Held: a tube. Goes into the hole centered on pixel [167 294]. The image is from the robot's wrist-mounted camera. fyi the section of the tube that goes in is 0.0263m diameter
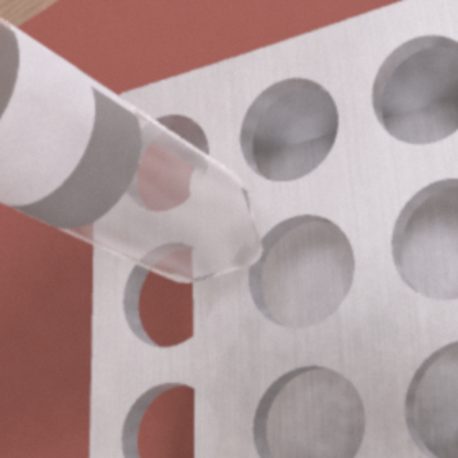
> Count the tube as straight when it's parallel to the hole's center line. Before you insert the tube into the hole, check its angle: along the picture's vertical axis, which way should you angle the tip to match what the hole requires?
Up

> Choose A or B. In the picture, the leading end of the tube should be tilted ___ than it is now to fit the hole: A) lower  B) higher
B

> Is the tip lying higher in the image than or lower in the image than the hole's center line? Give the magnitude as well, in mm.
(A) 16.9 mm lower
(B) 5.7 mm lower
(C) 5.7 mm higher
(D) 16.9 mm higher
D

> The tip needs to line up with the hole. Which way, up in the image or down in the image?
down

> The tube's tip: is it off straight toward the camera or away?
Toward, by 4.1°.

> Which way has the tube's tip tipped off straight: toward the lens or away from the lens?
Toward the lens, by 4.1°.

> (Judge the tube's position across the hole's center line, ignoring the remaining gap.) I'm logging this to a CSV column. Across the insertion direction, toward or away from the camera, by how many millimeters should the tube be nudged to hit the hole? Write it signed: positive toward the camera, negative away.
-22.1

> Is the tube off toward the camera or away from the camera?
toward the camera

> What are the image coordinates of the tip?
[249, 251]

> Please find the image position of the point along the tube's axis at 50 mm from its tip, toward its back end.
[123, 182]

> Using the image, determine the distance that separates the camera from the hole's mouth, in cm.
22.5 cm

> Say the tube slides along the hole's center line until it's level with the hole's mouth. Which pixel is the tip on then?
[265, 258]

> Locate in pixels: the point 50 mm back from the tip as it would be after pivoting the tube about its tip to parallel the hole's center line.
[132, 196]
